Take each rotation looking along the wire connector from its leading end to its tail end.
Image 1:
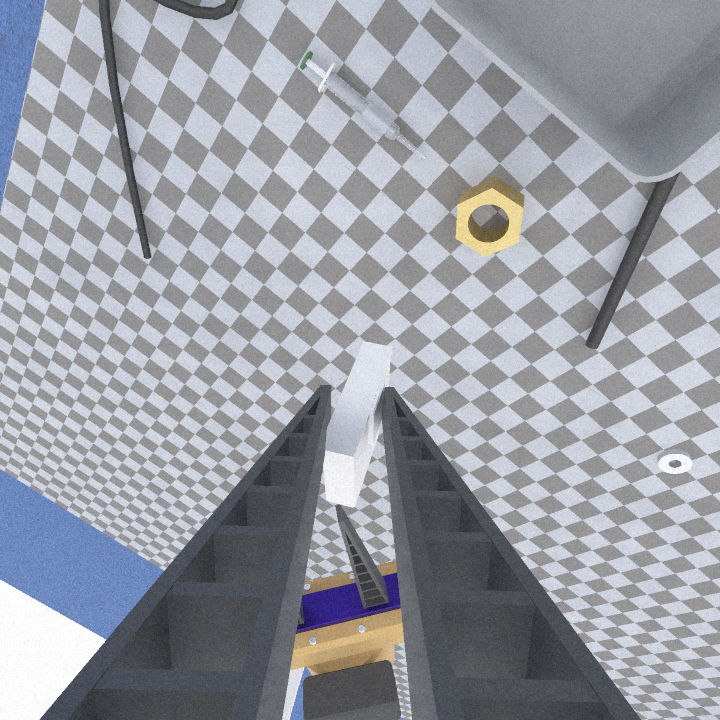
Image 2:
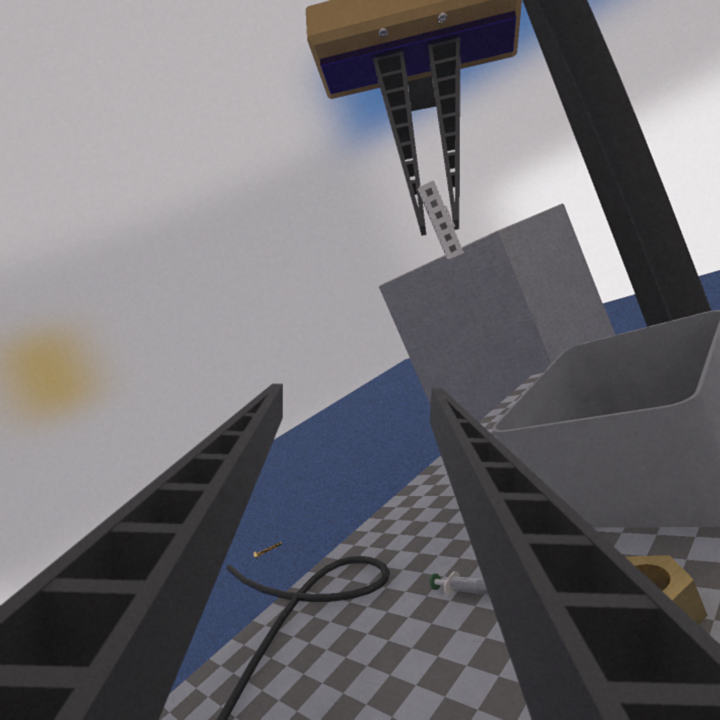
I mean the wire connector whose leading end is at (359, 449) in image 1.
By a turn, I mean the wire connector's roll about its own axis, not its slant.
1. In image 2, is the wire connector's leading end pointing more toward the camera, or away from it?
Toward

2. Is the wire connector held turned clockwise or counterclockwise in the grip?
Counterclockwise

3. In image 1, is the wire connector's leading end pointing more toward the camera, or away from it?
Away
